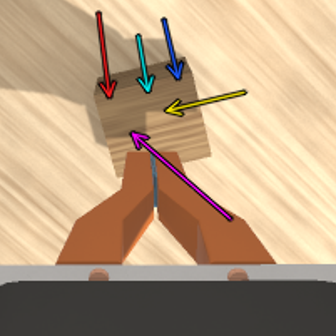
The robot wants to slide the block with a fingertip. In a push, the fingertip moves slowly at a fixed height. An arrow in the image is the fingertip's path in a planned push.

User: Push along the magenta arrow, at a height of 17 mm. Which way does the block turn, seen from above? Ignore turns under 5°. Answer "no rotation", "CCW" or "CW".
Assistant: CW
